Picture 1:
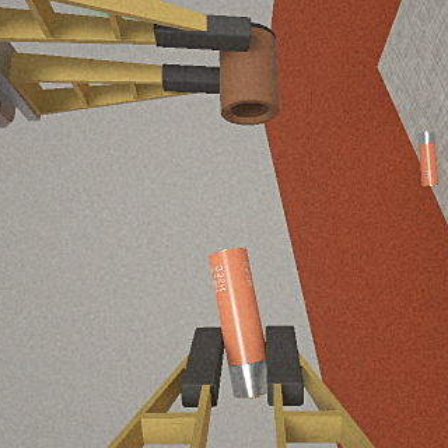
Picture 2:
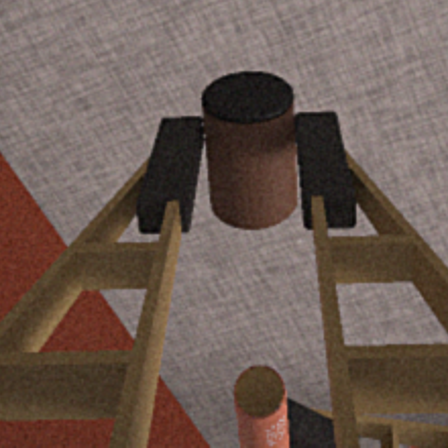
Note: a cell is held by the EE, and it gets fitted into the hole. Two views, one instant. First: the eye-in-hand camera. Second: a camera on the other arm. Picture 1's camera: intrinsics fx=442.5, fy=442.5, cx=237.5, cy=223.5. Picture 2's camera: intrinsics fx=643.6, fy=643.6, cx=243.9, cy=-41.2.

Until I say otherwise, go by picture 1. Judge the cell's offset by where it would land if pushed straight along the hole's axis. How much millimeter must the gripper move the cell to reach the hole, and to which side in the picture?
9.8 mm to the right

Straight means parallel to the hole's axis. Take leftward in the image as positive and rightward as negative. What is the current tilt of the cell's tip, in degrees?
9°

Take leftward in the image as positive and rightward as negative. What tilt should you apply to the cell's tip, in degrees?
-9°

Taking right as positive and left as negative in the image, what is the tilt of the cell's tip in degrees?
-9°
